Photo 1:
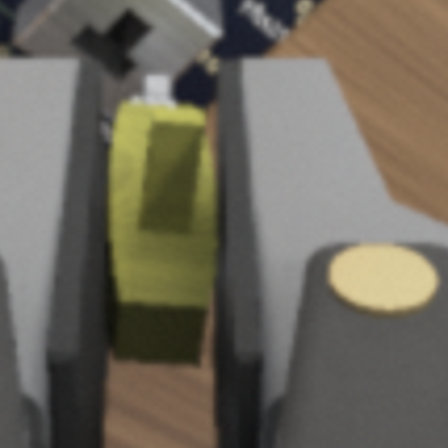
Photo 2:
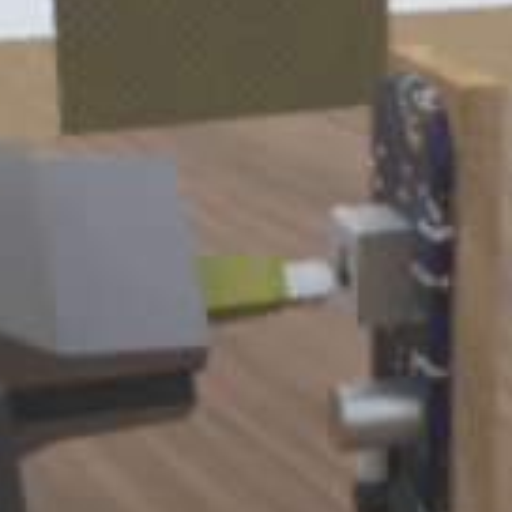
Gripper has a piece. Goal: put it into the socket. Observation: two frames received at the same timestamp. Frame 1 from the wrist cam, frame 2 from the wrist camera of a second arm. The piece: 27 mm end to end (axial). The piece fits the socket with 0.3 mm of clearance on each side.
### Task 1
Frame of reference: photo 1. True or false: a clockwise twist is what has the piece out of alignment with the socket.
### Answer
False
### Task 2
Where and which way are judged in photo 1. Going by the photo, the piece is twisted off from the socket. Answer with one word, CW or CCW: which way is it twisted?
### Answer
CCW
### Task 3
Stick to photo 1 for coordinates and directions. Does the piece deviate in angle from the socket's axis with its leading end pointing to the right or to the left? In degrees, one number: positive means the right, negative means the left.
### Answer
-1
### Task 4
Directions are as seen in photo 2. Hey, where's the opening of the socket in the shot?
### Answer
[344, 266]
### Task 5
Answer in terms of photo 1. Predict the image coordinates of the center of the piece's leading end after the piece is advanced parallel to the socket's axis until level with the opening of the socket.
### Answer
[154, 74]
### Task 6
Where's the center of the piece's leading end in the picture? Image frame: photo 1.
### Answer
[154, 91]
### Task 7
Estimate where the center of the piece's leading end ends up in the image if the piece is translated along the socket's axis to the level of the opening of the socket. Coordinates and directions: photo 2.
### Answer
[353, 278]
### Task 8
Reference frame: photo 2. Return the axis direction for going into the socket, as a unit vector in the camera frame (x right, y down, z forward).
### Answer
[0.94, -0.10, 0.33]
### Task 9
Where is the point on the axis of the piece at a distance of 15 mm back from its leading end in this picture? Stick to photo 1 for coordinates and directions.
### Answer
[157, 210]
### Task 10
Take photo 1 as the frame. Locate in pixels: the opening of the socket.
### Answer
[117, 40]
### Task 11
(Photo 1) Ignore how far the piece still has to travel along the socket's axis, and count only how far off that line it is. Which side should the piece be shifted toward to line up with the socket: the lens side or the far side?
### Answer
the lens side
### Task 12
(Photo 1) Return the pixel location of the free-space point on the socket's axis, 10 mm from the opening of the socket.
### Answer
[114, 109]
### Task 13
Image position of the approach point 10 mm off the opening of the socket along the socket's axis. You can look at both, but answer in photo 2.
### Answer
[256, 274]
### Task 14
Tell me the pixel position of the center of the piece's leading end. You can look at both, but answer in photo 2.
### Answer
[330, 280]
